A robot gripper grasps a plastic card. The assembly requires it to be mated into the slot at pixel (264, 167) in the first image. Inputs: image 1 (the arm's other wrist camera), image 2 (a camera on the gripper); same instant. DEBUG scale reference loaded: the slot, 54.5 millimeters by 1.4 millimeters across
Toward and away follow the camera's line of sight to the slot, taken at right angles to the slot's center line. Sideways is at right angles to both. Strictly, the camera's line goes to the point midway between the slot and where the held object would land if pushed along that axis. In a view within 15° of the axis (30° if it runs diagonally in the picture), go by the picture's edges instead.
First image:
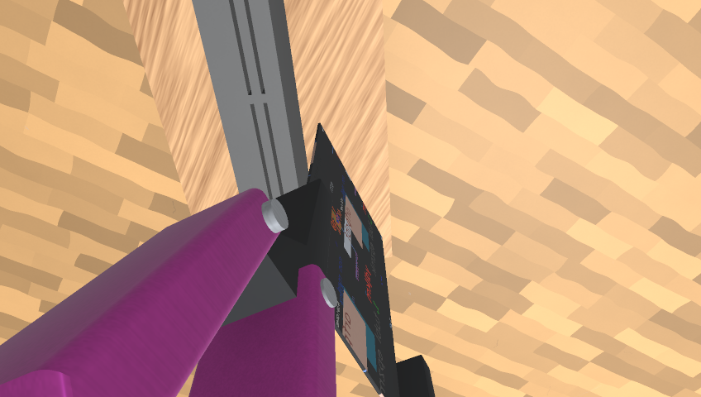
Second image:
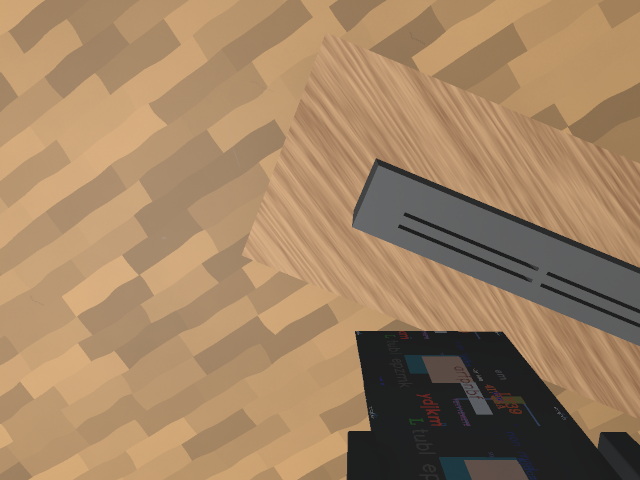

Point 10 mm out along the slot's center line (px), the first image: [261, 180]
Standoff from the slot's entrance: 12.4 mm
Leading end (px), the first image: [352, 183]
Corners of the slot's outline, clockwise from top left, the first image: [250, 106], [254, 106], [277, 220], [273, 220]
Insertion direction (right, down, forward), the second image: [0.08, -0.23, 0.97]
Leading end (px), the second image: [428, 332]
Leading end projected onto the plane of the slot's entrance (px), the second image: [424, 319]
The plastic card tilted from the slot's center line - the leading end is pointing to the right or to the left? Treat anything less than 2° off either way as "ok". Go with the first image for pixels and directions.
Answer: ok
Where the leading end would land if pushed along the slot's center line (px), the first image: [351, 167]
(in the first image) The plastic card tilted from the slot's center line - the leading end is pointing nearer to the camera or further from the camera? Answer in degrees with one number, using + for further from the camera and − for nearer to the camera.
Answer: 5
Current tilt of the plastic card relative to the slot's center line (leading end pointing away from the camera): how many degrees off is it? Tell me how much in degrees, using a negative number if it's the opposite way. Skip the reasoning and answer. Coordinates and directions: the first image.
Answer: 5
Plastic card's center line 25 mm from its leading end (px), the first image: [352, 216]
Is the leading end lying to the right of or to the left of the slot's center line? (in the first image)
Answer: Right
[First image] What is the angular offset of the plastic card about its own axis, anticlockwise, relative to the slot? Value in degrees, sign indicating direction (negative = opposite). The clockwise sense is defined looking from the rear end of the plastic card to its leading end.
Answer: 22
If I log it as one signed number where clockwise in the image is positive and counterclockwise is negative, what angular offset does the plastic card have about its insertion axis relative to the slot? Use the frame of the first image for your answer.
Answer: -22°
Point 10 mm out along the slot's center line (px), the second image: [477, 248]
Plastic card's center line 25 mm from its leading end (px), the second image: [445, 365]
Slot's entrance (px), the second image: [471, 241]
